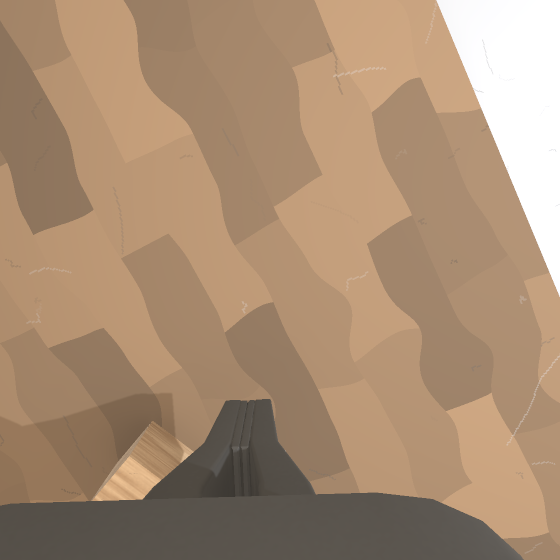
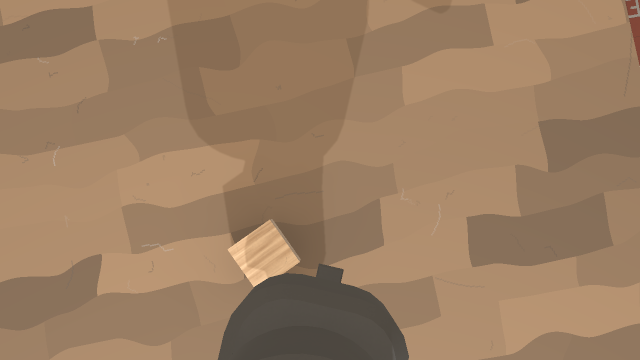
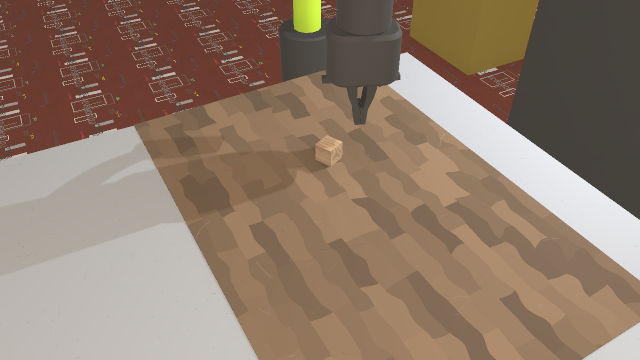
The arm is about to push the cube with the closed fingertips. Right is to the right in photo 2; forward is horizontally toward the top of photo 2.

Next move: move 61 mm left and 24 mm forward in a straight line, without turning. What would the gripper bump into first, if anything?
Nothing
